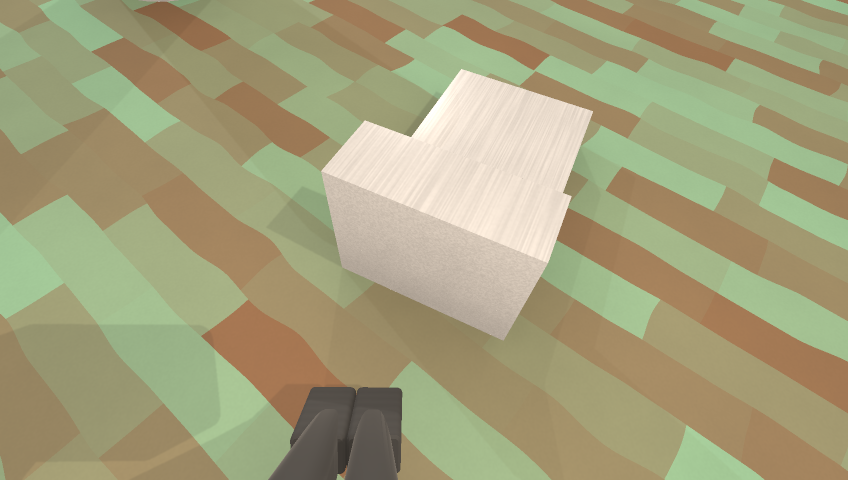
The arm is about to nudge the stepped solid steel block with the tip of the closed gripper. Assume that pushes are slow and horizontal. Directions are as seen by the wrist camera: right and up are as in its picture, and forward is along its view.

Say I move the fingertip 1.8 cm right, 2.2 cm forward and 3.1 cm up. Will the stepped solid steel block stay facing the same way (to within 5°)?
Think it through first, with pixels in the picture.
The push goes from [356, 402] to [433, 259].
In the picture, it goes mostly up.
The center of mass is at [470, 190].
The push's line passes through the center of mass.
Pushing up, through the center of mass, slides it with almost no turn.
Answer: Yes.
